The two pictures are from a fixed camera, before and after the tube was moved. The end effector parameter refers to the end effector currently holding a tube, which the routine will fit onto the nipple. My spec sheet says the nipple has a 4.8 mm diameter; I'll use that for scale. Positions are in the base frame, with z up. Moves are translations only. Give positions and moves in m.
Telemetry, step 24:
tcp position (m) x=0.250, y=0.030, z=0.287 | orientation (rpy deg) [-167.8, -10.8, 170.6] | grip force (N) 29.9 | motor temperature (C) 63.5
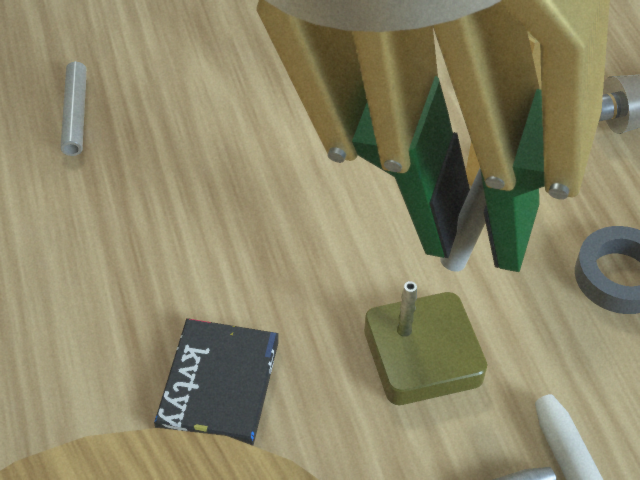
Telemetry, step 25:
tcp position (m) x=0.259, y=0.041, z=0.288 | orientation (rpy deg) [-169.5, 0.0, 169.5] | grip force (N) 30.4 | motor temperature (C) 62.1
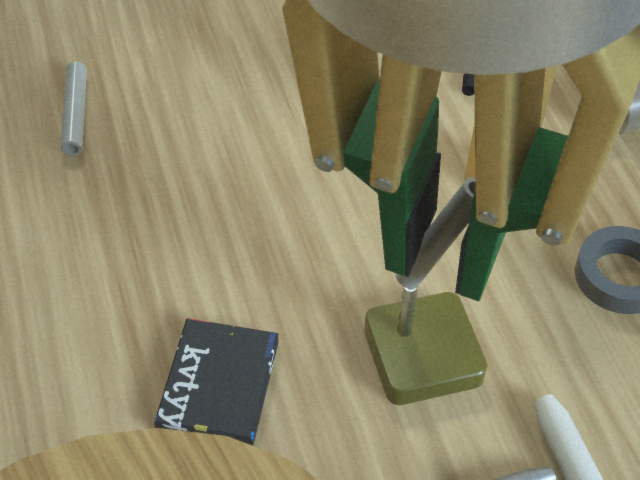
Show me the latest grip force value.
30.4 N
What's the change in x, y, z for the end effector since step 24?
x=0.009, y=0.011, z=0.001
